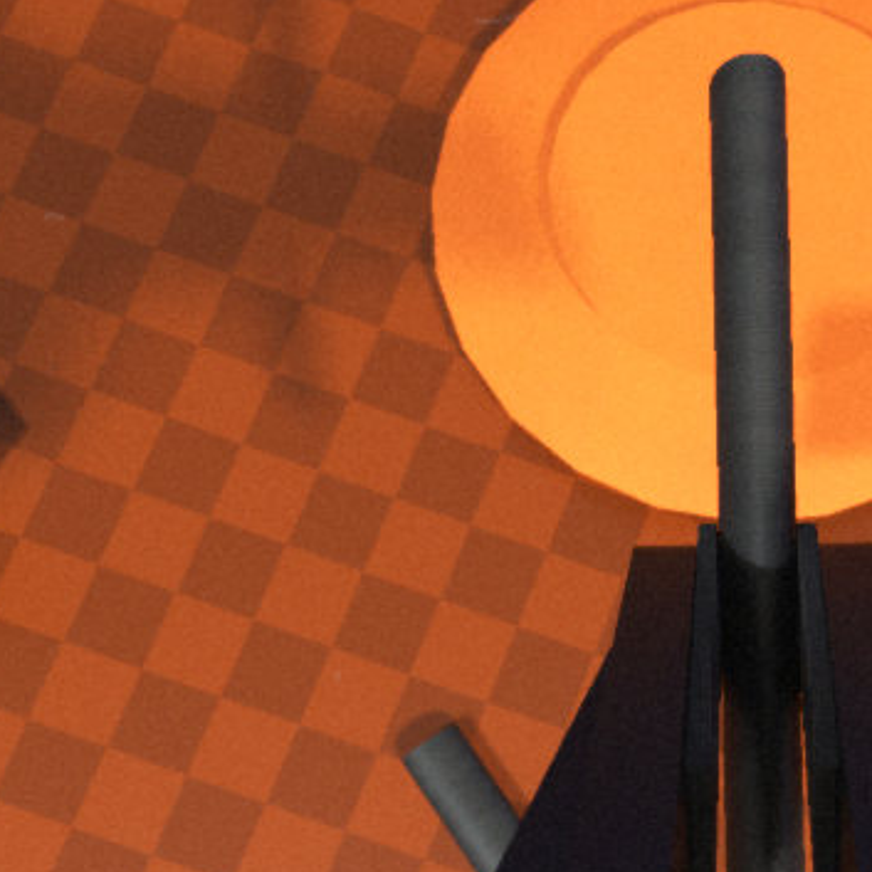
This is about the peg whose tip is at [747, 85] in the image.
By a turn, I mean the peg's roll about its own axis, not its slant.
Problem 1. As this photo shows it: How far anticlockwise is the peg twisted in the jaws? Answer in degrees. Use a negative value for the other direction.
-8
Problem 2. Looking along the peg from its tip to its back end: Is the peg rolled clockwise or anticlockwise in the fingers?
Anticlockwise
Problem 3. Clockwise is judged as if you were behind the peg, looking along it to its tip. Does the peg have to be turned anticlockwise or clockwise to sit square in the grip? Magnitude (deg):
Anticlockwise, 8 deg
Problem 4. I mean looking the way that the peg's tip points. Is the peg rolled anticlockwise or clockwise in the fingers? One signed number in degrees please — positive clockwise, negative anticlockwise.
8
